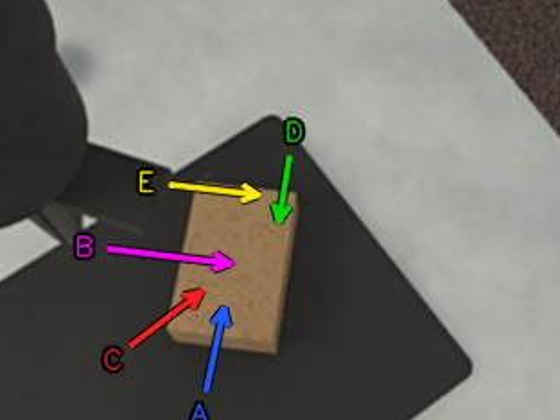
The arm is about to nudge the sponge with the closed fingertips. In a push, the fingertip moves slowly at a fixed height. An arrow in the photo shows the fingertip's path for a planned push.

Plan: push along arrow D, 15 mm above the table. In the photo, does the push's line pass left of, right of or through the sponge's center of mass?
Right of it

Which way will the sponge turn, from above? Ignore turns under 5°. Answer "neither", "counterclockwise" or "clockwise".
clockwise
